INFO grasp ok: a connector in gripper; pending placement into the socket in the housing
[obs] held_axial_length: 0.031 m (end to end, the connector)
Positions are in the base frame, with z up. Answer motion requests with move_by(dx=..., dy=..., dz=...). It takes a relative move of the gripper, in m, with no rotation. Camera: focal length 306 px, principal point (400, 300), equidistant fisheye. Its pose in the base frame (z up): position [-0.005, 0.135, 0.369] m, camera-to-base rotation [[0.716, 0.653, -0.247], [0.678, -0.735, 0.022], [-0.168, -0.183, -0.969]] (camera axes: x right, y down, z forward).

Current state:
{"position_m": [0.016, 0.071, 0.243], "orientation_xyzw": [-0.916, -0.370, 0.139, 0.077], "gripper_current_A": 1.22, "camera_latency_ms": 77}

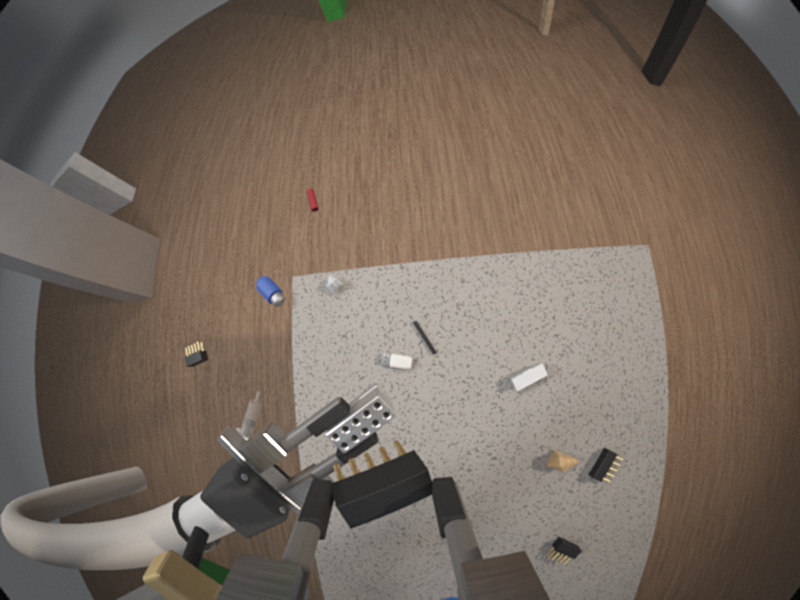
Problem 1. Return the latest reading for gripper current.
1.22 A
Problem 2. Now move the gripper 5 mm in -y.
move_by(dx=0.000, dy=-0.005, dz=0.000)
